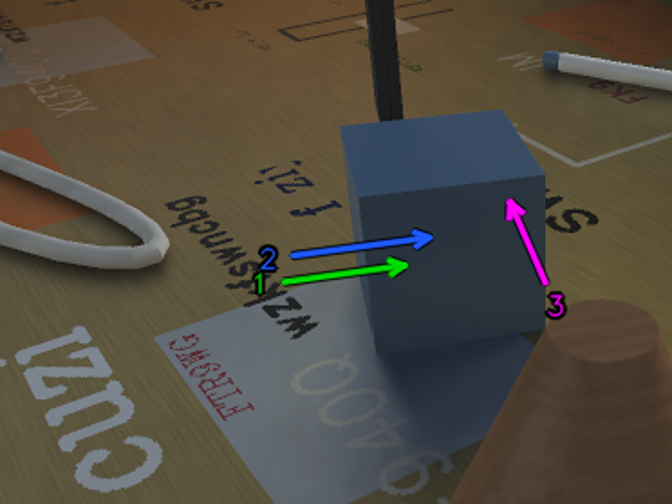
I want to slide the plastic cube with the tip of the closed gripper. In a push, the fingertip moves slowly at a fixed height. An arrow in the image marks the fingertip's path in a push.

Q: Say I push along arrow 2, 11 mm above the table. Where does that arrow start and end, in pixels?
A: From [293, 255] to [429, 237]

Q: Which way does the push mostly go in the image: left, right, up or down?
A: right

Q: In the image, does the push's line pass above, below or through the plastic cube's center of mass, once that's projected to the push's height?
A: Above it

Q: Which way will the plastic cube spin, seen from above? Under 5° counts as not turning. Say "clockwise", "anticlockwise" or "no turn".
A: clockwise
